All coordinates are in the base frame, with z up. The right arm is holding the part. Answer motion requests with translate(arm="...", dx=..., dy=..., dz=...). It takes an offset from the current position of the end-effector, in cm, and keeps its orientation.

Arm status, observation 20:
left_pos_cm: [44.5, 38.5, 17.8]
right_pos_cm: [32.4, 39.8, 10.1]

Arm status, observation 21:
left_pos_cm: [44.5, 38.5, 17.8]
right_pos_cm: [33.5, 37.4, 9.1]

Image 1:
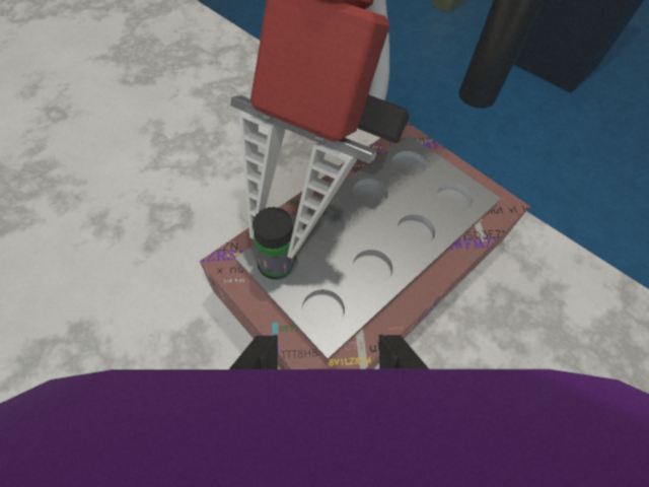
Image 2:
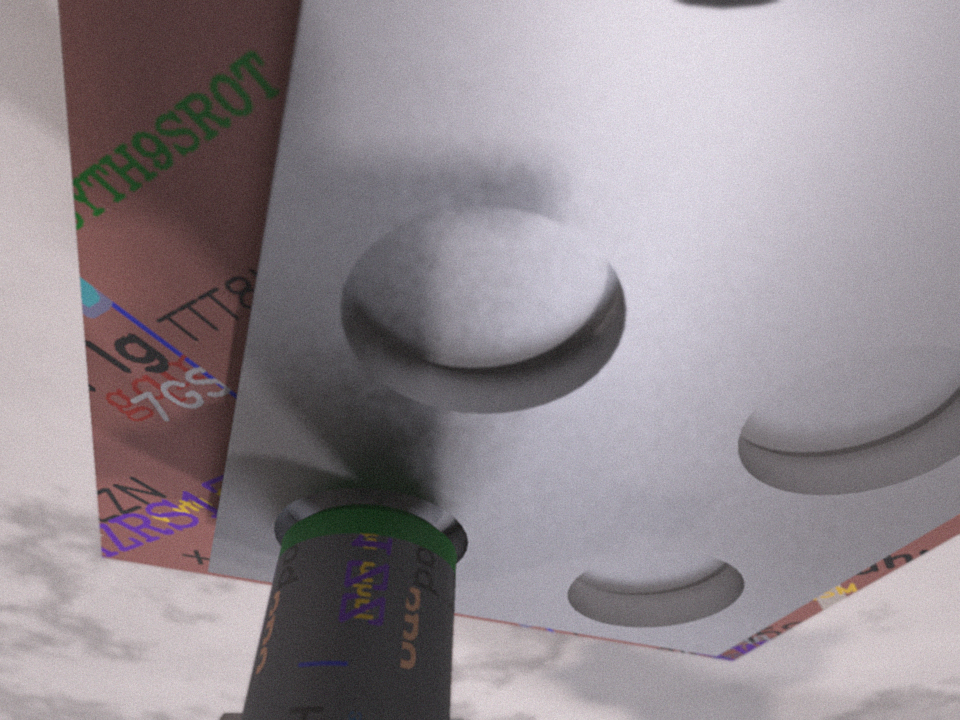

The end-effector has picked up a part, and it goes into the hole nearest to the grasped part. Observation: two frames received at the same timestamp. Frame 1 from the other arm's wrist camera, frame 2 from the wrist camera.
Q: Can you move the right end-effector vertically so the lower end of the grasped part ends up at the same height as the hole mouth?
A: translate(arm="right", dx=0.0, dy=0.0, dz=0.0)
